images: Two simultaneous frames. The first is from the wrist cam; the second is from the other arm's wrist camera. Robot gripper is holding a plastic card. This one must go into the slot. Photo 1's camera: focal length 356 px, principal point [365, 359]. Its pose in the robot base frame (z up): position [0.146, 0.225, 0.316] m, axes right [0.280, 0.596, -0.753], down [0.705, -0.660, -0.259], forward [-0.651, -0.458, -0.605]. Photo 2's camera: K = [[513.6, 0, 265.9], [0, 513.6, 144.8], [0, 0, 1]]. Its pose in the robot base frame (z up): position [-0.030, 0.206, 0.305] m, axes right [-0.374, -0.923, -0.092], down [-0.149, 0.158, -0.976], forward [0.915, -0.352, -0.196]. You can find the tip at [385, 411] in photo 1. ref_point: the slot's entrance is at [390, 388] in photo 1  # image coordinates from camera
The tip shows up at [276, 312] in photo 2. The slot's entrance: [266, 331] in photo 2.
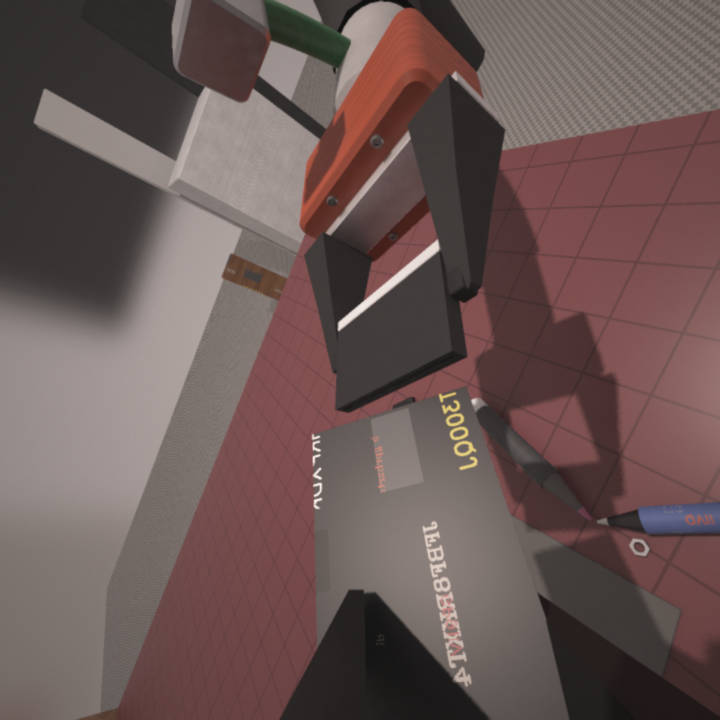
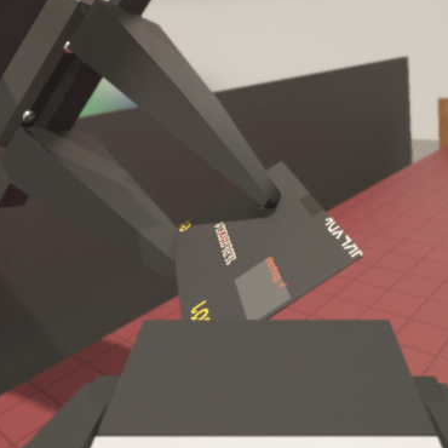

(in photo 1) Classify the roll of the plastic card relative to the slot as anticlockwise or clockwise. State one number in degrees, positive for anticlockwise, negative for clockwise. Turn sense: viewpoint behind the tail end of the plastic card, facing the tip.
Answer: -31
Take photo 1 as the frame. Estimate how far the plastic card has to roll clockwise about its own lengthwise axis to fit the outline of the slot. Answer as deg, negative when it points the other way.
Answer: -31
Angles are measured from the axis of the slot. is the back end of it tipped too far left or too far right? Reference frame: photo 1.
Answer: right
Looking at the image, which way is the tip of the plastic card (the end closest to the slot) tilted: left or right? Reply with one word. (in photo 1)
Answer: left
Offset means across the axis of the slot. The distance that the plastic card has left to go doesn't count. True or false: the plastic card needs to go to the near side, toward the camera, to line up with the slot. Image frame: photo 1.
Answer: True
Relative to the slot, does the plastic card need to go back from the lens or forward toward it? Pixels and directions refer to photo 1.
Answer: Forward toward the lens, 1.9 mm.
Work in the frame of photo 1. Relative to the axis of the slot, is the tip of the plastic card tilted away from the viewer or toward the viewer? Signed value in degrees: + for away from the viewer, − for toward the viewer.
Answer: 11
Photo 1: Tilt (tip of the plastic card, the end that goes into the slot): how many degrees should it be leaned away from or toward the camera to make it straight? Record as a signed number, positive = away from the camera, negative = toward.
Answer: -11°
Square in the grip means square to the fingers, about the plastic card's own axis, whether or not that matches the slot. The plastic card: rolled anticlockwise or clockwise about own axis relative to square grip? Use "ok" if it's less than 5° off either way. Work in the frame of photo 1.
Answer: anticlockwise
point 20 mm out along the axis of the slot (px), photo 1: [392, 448]
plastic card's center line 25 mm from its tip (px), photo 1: [398, 489]
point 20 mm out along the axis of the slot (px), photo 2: [266, 289]
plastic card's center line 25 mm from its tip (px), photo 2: [257, 266]
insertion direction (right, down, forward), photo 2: [0.00, 0.24, -0.97]
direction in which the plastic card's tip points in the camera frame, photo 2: [0.22, 0.25, -0.94]
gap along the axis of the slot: 7.6 mm
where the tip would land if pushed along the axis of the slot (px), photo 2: [277, 330]
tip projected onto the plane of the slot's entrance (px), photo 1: [384, 390]
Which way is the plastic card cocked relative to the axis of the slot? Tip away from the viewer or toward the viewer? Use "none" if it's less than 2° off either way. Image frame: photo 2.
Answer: none
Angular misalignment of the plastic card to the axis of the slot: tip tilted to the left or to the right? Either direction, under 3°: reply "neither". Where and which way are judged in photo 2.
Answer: right
